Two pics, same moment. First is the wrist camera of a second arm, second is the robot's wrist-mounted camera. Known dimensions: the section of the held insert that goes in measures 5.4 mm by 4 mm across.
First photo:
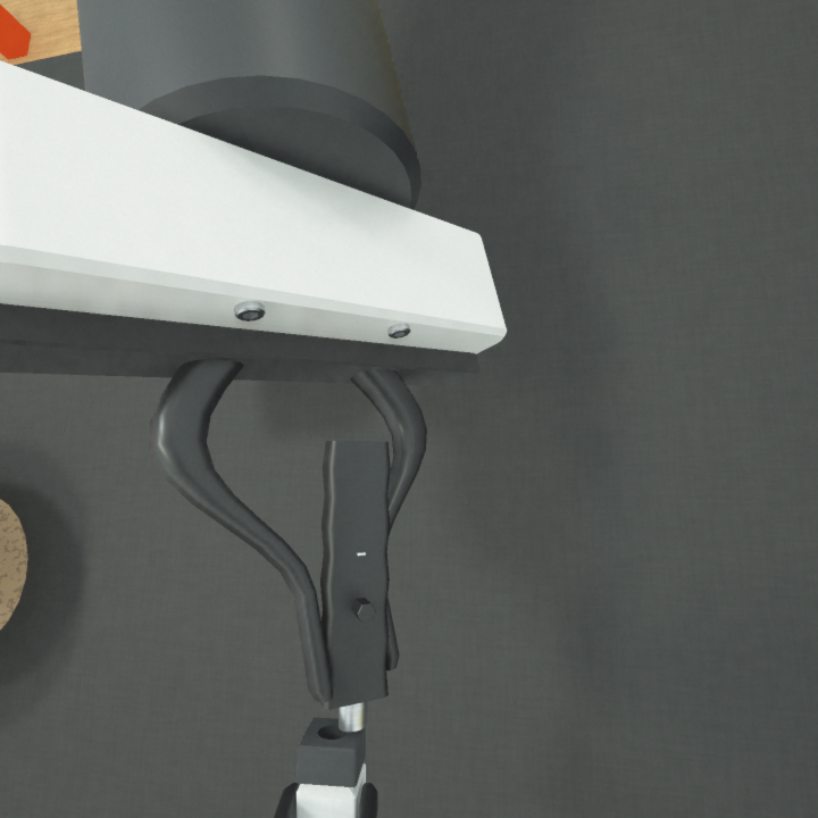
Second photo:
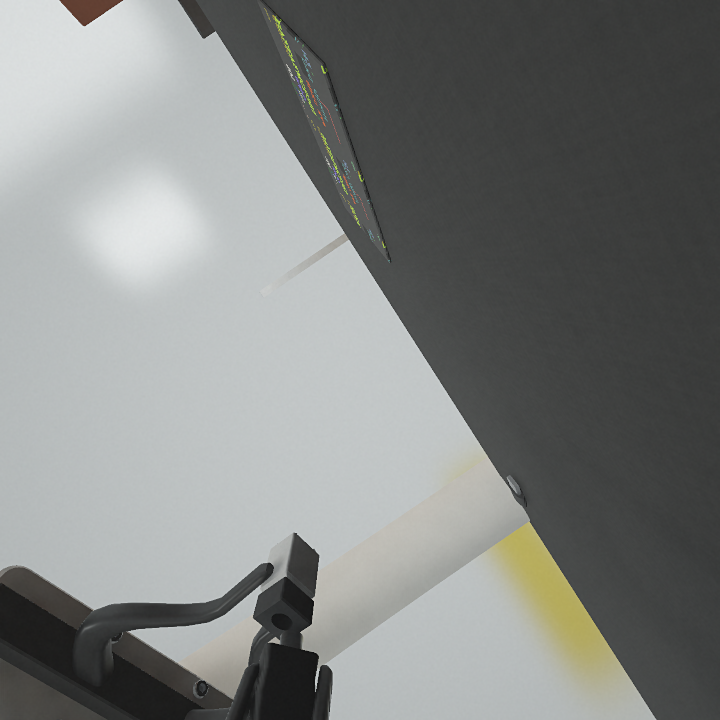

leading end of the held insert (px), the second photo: [292, 636]
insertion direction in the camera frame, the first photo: [0.00, 1.00, -0.03]
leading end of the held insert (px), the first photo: [353, 725]
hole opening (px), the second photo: [282, 621]
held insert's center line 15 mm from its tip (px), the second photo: [283, 703]
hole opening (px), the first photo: [332, 732]

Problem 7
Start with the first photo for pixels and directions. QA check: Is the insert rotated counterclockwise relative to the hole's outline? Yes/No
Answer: Yes

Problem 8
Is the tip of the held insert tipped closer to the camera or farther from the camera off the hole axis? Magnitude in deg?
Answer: closer, 2°
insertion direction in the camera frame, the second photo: [-0.02, -0.31, 0.95]
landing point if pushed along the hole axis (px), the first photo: [352, 733]

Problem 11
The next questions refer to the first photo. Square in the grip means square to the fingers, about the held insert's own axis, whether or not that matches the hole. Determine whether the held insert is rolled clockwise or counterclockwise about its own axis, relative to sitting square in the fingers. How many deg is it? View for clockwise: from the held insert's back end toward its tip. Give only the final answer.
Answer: clockwise, 19°
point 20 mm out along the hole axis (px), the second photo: [264, 713]
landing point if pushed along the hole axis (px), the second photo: [293, 631]
